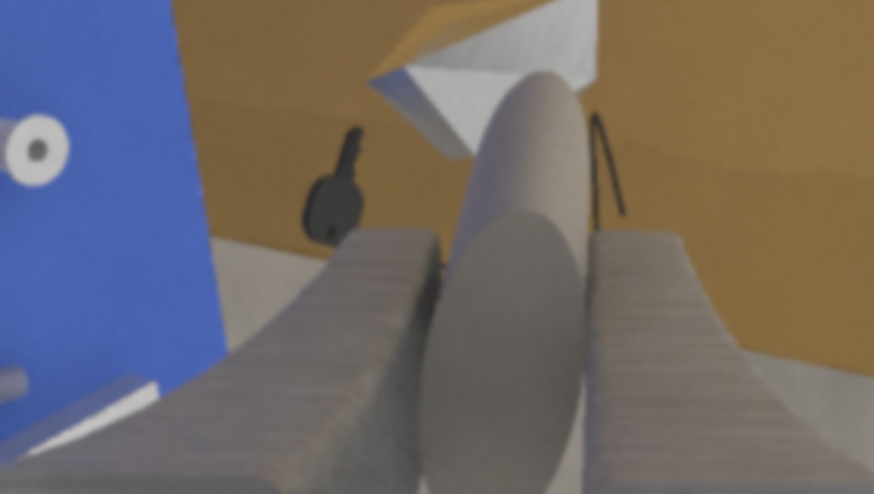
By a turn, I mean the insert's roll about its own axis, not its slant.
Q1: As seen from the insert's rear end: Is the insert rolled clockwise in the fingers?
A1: Yes

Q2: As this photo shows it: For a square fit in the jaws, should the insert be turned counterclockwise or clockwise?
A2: Counterclockwise

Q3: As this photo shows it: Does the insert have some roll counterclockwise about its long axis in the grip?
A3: No

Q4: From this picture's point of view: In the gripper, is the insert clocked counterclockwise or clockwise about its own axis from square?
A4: Clockwise
